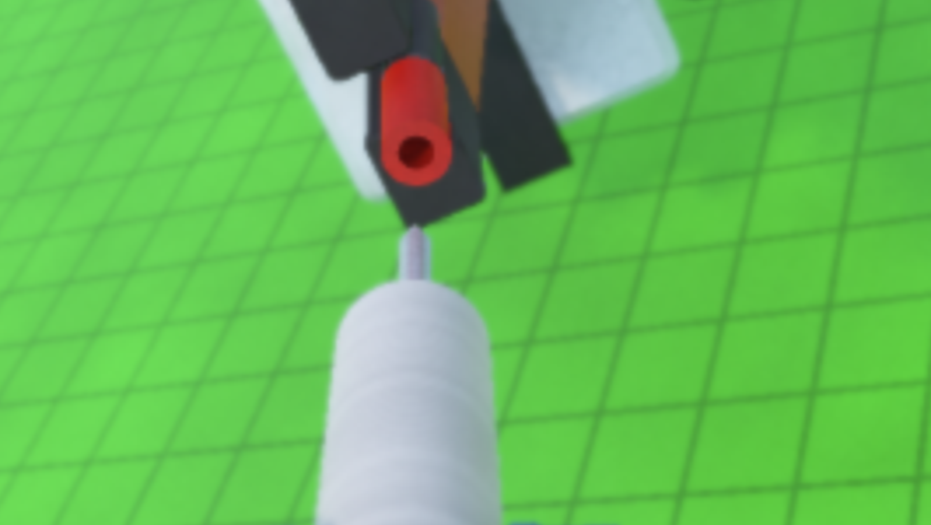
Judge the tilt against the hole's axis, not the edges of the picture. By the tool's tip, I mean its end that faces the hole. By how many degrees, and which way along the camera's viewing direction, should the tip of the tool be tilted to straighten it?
3° toward the camera
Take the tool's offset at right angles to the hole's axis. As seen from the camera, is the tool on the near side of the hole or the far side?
far
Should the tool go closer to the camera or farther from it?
Closer
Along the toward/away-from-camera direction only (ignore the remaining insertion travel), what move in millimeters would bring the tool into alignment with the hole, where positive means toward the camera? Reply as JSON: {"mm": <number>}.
{"mm": 2.7}
